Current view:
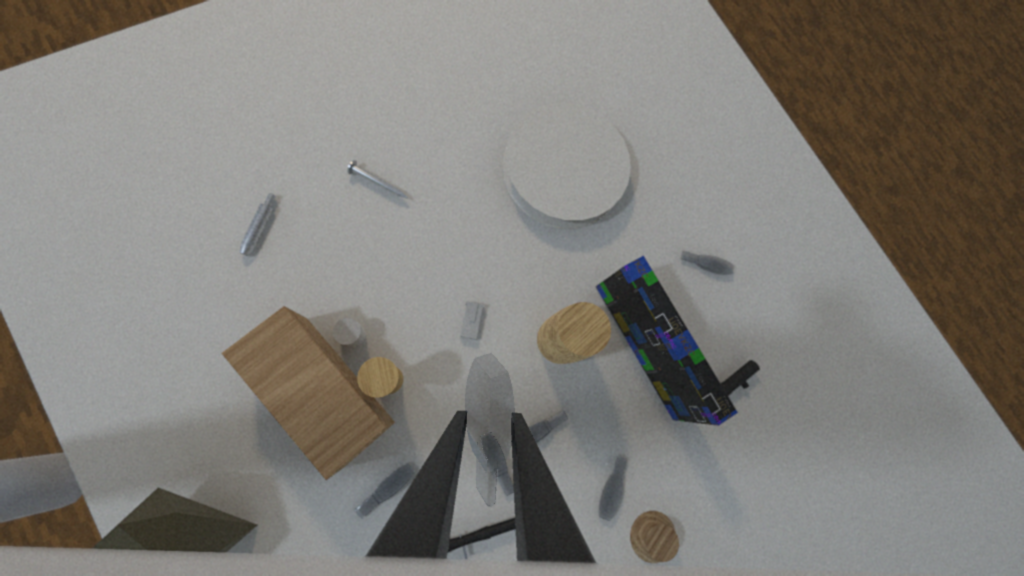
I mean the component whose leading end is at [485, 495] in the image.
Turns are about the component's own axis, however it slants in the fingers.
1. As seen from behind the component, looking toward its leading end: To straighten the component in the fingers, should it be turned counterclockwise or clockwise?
clockwise
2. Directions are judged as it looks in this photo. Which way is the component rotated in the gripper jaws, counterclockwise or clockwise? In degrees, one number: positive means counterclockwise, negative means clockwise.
31
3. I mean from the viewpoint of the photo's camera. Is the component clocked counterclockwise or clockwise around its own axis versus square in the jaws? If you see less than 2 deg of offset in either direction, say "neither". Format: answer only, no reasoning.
counterclockwise
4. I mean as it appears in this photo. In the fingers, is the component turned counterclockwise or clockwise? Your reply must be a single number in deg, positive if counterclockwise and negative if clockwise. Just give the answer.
31
